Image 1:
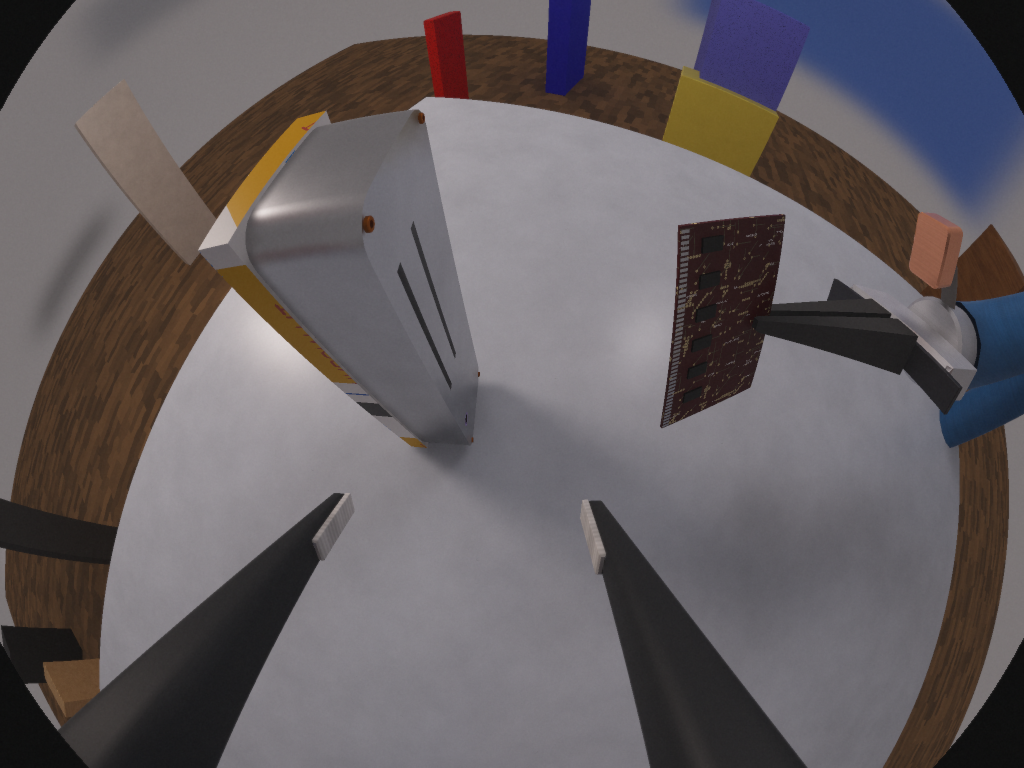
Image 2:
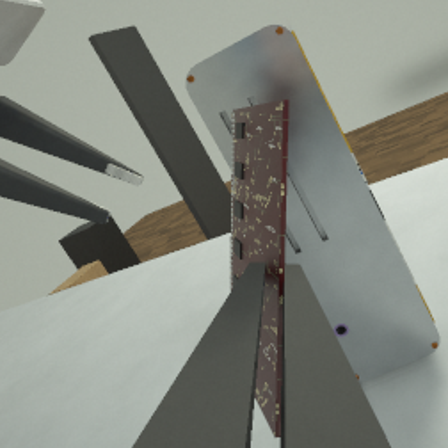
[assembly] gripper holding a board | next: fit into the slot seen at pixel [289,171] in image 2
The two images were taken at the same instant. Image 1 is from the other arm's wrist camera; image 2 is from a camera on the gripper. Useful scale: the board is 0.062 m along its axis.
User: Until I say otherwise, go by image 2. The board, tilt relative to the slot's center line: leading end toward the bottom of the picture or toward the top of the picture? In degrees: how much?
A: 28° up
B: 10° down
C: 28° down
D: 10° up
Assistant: B
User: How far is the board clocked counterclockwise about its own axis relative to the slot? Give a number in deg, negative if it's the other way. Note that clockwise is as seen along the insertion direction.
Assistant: -30
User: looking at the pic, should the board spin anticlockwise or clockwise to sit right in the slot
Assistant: anticlockwise
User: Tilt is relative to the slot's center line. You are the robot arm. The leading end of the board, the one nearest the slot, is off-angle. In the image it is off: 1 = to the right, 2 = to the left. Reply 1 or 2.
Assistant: 2
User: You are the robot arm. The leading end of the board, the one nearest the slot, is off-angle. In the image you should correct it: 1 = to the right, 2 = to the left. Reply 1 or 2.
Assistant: 1
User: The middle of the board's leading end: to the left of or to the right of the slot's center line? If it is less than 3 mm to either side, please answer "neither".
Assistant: left
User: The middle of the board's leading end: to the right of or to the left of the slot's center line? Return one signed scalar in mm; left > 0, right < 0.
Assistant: 21
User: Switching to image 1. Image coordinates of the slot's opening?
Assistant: [438, 306]
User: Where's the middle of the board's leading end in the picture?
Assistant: [672, 344]
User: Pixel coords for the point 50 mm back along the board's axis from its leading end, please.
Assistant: [754, 316]
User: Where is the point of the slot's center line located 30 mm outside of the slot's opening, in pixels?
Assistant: [508, 308]
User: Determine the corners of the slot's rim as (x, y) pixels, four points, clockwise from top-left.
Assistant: [413, 220], [455, 352], [454, 359], [410, 229]
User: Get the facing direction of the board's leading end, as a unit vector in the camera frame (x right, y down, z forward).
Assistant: [-0.95, 0.30, -0.12]
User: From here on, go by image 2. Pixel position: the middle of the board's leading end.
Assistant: [232, 230]
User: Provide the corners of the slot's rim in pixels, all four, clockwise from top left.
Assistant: [247, 98], [253, 95], [328, 238], [322, 241]
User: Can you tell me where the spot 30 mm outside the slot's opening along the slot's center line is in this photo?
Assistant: [289, 186]
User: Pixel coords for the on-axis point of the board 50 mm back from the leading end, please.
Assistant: [269, 263]
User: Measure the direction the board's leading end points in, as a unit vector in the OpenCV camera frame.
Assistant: [-0.31, -0.10, 0.95]
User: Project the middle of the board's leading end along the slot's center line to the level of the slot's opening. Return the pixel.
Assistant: [252, 170]
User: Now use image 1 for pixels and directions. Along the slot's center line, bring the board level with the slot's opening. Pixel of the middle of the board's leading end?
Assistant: [425, 331]
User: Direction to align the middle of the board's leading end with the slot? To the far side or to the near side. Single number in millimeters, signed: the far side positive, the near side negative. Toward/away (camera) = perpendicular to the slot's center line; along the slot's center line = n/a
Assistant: 19
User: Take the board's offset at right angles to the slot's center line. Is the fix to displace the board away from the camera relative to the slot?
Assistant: Yes
